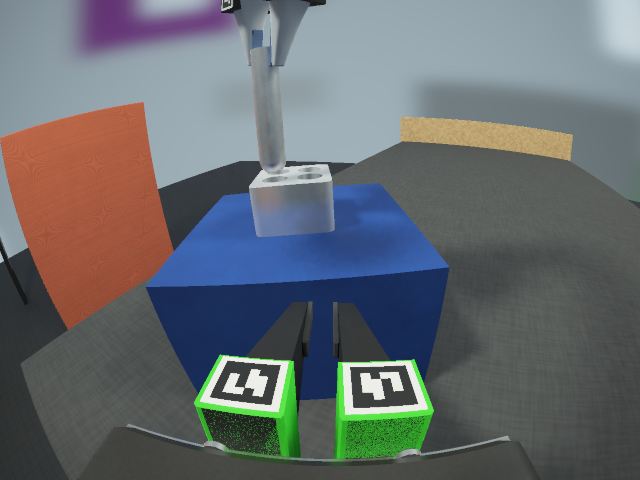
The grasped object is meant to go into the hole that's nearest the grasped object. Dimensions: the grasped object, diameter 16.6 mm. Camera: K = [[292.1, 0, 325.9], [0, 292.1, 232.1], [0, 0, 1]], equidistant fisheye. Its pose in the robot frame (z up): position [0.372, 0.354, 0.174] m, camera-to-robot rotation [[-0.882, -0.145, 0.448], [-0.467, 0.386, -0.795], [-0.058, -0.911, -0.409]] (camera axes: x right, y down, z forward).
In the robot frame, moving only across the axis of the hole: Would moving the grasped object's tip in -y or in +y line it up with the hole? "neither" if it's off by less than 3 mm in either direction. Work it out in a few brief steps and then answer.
Move right ≈ 0.0 mm, along [-0.78, -0.63, 0.00]
Move away from the camera ≈ 5.6 mm, along [0.63, -0.78, 0.00]
y: 0.0 × -0.63 + 5.6 × -0.78 = -4.4 mm
Final answer: -y
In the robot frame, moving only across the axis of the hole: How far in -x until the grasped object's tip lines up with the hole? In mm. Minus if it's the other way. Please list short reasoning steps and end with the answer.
Move right ≈ 0.0 mm, along [-0.78, -0.63, 0.00]
Move away from the camera ≈ 5.6 mm, along [0.63, -0.78, 0.00]
x: 0.0 × -0.78 + 5.6 × 0.63 = 3.5 mm
Final answer: -3.5
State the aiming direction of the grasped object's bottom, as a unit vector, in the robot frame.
[0.00, 0.00, -1.00]
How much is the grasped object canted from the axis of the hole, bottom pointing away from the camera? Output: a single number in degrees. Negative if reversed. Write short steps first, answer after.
If it were straight, the grasped object would be seen about 78° from end-on
It's seen about 78° from end-on
Its top leans 78 - 78 = 0°
Final answer: 0
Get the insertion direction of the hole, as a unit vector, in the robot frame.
[0.00, 0.00, -1.00]
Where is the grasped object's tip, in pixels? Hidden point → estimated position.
[274, 173]
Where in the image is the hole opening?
[274, 179]
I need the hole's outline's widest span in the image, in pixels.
26 px
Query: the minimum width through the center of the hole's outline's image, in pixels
6 px
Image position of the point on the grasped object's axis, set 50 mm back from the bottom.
[266, 93]
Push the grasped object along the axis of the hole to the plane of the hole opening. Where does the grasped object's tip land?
[275, 181]
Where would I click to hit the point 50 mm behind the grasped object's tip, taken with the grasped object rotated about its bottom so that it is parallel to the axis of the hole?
[266, 93]
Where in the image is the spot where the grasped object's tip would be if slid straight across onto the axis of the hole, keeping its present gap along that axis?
[274, 171]
